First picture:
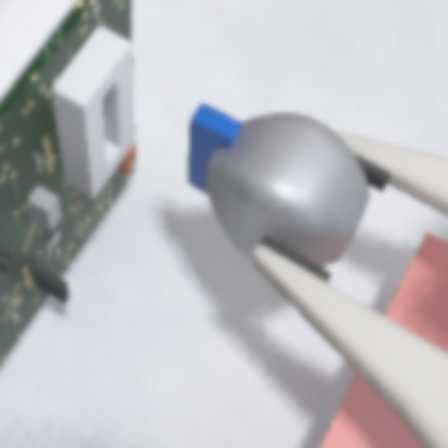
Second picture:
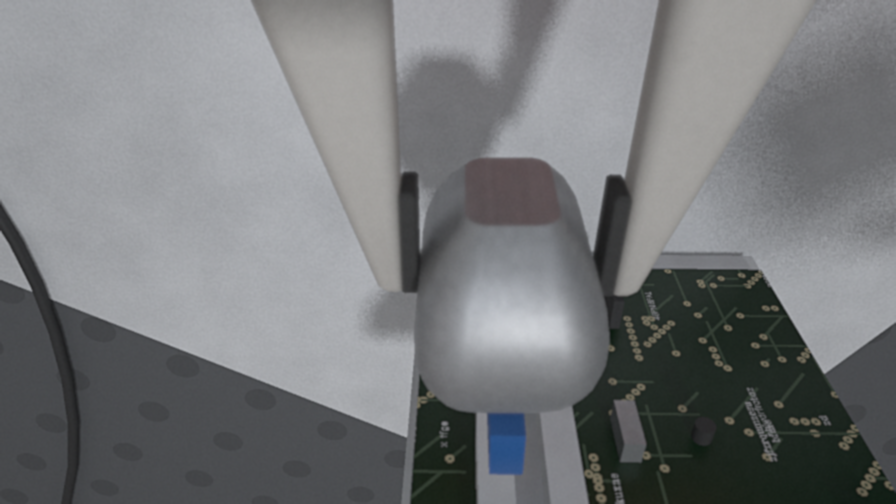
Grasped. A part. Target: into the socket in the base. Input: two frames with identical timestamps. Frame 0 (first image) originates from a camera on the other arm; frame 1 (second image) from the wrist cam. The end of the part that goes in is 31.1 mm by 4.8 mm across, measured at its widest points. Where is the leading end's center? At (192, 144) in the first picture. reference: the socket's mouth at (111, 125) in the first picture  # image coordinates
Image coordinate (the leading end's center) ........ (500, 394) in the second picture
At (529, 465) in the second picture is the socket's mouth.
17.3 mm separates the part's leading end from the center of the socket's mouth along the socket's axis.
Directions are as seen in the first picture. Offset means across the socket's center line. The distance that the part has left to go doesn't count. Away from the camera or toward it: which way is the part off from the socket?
away

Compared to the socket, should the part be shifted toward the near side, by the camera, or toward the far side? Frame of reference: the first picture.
Toward the near side, 3.3 mm.

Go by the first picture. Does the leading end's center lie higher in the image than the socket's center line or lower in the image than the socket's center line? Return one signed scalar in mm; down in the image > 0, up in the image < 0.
-5.0

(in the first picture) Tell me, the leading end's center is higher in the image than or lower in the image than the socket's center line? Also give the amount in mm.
5.0 mm higher
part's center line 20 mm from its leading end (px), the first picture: (274, 187)
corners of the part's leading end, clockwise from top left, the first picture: (200, 102), (196, 166), (186, 181), (189, 119)
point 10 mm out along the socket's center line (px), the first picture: (150, 146)
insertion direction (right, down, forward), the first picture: [-0.83, -0.46, 0.31]
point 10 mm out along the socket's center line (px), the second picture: (534, 429)
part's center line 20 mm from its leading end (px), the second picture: (504, 301)
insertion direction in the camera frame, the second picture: [0.00, 0.81, 0.59]
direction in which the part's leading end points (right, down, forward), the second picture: [0.02, 0.80, 0.60]
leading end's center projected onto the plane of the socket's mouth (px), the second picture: (496, 460)
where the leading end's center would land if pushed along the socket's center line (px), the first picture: (126, 107)

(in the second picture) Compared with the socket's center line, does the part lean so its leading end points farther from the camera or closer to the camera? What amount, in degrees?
1° farther

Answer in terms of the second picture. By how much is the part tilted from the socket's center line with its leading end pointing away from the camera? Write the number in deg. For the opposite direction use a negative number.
1
